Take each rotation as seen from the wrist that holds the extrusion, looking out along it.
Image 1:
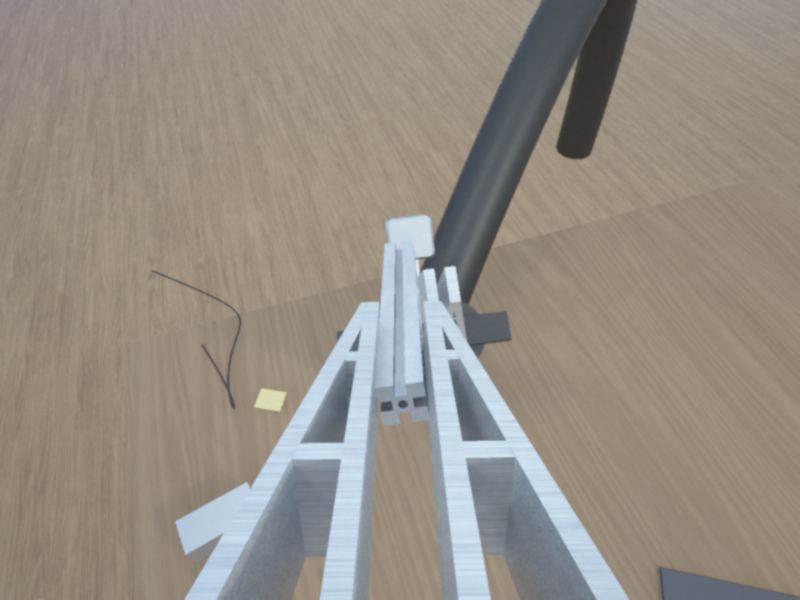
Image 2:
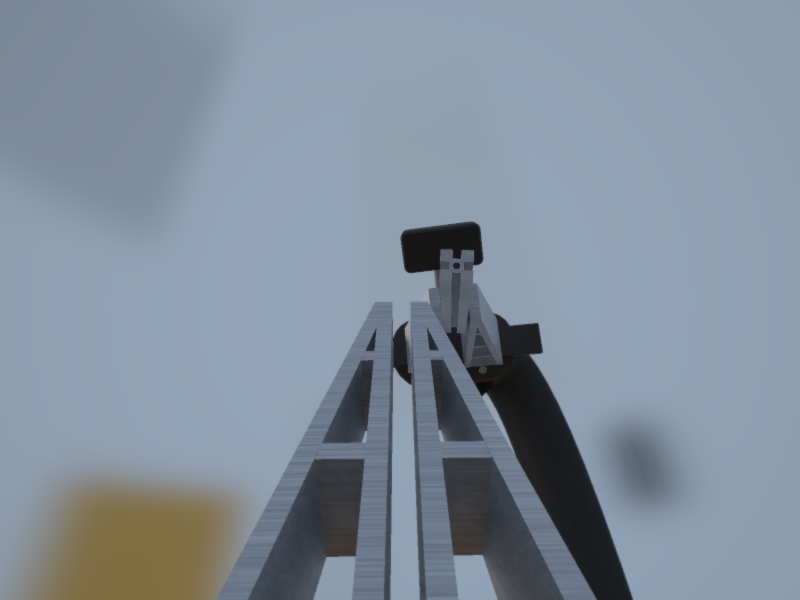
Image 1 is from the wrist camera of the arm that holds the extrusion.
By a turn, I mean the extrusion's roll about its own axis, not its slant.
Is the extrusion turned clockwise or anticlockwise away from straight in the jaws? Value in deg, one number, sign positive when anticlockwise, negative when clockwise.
9
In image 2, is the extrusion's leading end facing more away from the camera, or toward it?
Toward
